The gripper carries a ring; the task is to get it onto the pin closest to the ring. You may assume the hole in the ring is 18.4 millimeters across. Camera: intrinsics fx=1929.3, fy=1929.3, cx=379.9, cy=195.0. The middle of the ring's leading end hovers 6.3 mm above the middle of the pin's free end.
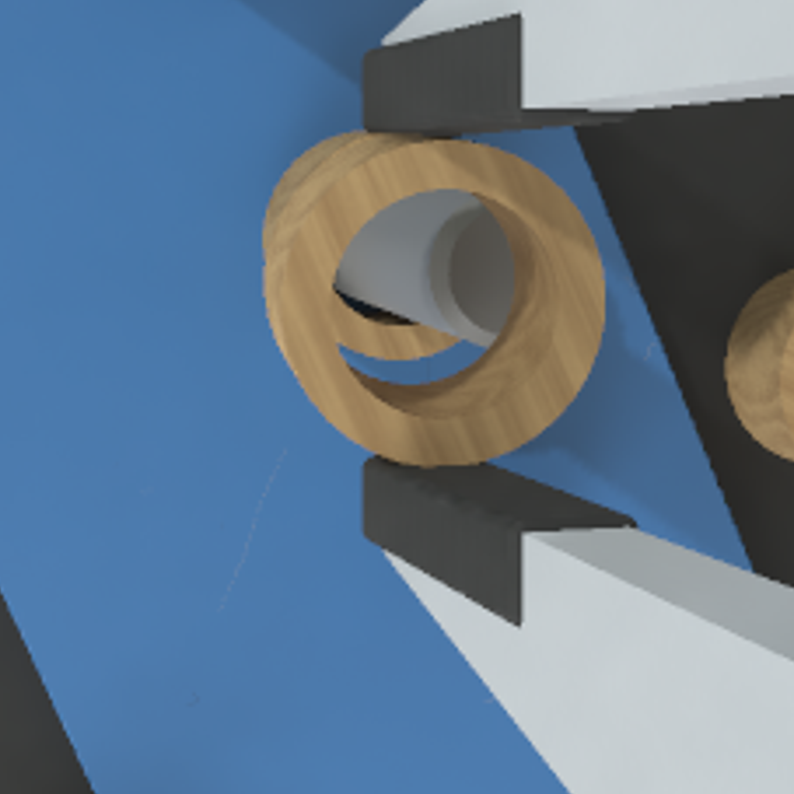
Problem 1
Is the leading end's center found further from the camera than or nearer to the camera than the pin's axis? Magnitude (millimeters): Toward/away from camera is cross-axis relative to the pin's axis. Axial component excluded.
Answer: Nearer, 11 mm

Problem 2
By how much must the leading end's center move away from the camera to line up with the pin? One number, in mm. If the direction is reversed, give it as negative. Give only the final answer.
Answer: +11

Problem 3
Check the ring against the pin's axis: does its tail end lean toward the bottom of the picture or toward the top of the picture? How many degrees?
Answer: Down, 4 degrees

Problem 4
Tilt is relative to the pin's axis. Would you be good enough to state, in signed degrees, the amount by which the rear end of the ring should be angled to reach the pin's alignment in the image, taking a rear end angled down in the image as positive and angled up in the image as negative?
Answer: -4°

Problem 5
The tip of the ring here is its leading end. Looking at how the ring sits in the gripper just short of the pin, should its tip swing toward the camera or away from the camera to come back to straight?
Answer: Its tip should swing 4° toward the camera.

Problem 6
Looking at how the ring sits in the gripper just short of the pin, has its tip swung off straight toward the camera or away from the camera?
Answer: Its tip has swung 4° away from the camera.

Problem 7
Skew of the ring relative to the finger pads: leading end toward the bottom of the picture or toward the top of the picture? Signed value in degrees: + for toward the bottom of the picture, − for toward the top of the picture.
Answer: -4

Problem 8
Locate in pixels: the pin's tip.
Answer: (511, 271)

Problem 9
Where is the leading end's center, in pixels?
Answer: (412, 280)

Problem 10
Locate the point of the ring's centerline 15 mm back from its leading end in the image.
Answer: (442, 302)

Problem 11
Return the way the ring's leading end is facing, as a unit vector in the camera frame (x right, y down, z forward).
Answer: [-0.14, -0.07, 0.99]

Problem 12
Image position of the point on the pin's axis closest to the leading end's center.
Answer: (532, 275)

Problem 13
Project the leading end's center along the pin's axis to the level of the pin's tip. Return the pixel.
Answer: (395, 275)
